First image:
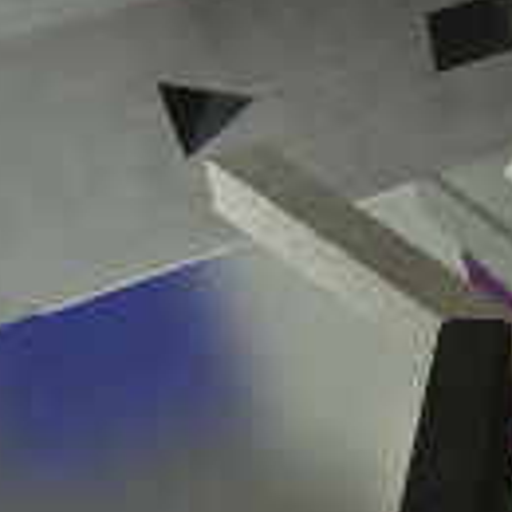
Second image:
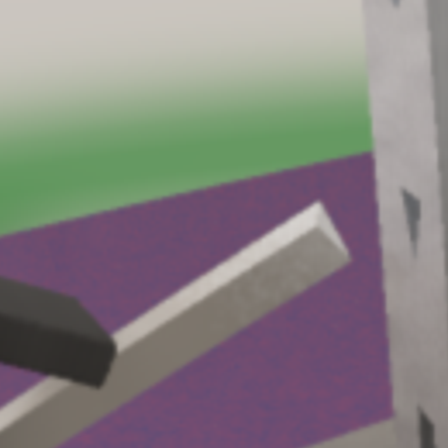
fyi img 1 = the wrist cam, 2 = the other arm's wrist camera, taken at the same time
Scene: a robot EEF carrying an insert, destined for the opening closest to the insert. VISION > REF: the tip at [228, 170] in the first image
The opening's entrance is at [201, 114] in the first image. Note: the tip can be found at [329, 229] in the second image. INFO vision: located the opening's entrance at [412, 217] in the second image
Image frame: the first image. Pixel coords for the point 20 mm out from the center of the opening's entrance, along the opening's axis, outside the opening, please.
[250, 222]
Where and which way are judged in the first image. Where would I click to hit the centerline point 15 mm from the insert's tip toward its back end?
[338, 246]
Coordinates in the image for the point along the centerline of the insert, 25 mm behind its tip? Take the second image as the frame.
[178, 324]
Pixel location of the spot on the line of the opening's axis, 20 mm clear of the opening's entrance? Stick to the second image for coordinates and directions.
[264, 235]
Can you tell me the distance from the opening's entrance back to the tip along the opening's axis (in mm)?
11.4
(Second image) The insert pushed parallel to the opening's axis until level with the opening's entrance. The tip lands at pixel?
[412, 218]
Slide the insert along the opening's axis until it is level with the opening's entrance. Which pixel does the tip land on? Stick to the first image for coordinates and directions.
[201, 111]
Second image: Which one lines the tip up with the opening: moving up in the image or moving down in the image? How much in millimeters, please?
0.2 mm up
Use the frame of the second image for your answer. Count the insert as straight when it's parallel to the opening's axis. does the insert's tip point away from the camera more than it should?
no
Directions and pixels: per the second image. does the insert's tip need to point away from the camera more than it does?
yes
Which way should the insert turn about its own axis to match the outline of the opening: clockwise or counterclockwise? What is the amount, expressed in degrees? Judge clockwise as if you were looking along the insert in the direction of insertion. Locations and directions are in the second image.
3 degrees counterclockwise
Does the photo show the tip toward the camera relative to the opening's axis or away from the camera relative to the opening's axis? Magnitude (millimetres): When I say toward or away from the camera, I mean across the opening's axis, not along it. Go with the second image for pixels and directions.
0.3 mm toward
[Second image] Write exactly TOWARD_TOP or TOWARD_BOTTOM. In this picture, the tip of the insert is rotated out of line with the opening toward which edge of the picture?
TOWARD_TOP
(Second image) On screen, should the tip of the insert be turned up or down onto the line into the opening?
down
